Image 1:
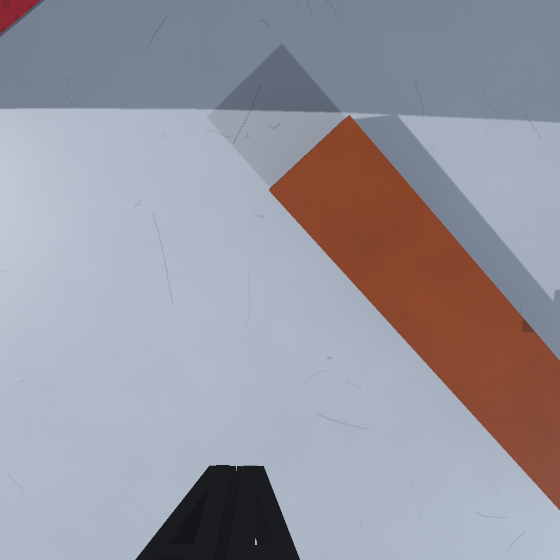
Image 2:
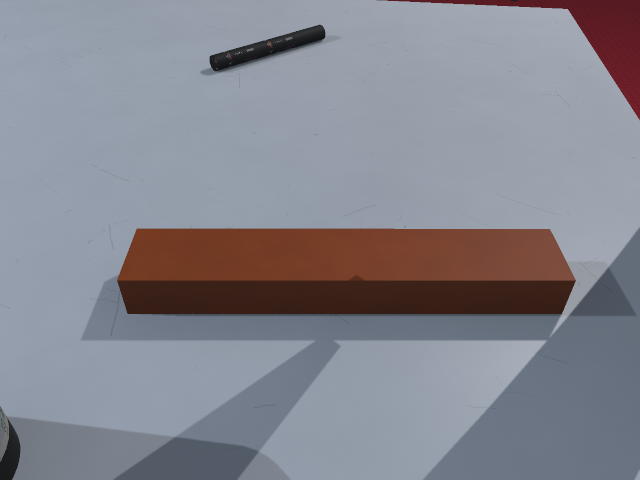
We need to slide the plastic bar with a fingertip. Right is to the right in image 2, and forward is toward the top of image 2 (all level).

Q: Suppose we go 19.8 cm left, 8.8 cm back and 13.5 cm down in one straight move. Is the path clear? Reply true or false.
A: false
